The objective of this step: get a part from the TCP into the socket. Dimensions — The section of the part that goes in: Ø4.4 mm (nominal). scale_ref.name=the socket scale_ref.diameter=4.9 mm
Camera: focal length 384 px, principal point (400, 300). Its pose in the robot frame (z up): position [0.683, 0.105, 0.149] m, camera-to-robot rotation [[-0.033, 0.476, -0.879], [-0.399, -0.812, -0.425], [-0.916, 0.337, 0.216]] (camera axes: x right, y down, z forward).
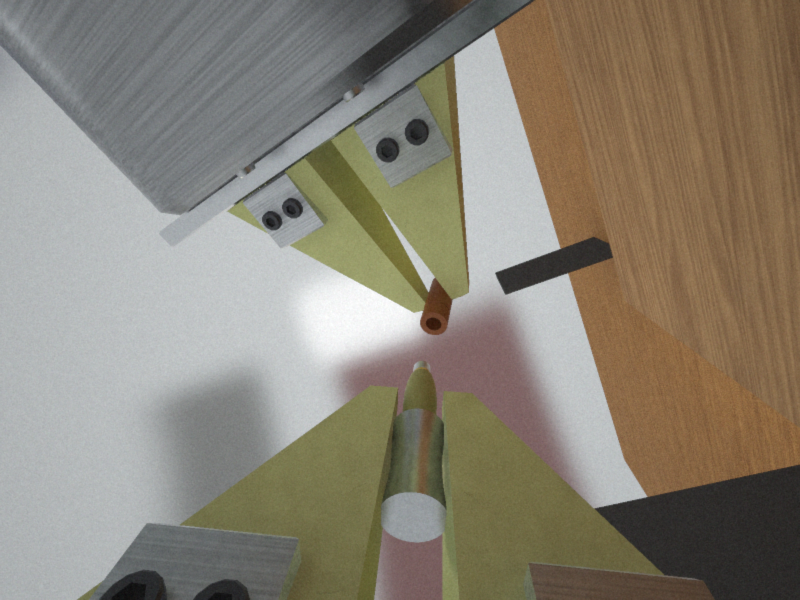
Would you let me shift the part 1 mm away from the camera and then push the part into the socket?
Not yet. Tilt the part's tail end 6° left and 12° away from the camera, pivoting on its tip. Then make that move, and slide it straight in.

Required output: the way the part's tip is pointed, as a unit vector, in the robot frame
[-0.99, -0.11, -0.01]

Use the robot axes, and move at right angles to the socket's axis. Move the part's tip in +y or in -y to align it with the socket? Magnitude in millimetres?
-y, 1 mm

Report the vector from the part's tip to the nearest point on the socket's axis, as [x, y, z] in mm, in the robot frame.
[-0.1, -1.0, 0.6]
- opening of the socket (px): (433, 324)
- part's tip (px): (422, 367)
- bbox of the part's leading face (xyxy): [413, 360, 430, 374]
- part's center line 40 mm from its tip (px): (414, 498)
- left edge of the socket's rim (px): (425, 322)
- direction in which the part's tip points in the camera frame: [0.09, -0.38, 0.92]
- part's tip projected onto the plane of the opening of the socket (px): (434, 321)
